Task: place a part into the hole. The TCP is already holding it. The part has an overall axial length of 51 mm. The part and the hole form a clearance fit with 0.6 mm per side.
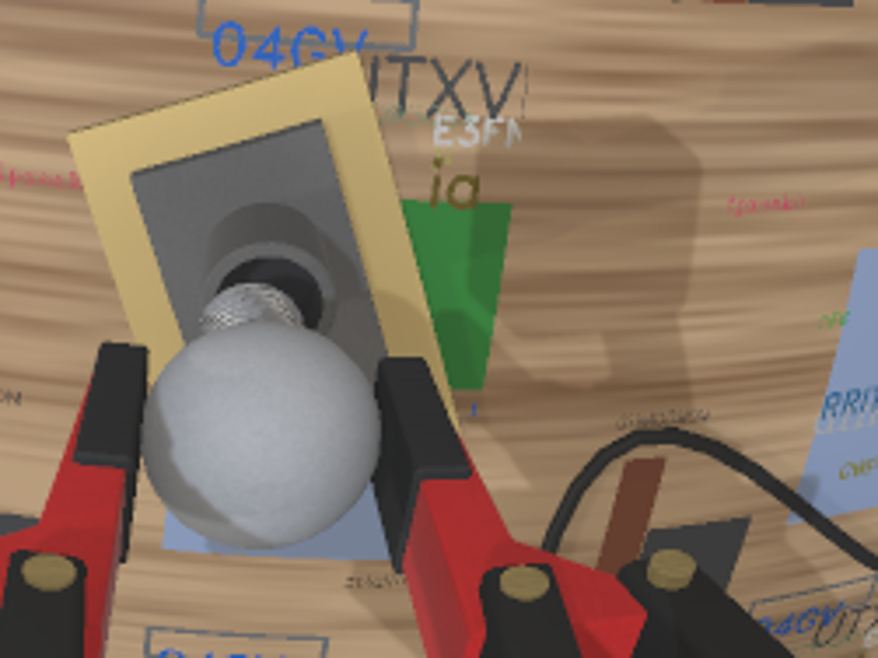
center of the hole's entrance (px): (268, 306)
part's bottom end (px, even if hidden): (251, 327)
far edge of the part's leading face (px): (253, 368)
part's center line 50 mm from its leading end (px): (265, 490)
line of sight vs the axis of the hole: 22.5 degrees
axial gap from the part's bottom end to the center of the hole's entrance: 3.7 mm
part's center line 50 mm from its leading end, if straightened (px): (254, 491)
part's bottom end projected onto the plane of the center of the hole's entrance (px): (250, 318)
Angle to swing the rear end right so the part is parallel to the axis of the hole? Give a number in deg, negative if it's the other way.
-1.4
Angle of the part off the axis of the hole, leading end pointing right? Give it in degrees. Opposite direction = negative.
-1.4
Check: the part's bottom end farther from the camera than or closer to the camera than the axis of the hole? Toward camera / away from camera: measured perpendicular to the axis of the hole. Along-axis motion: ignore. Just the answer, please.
farther
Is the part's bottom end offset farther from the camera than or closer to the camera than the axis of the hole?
farther
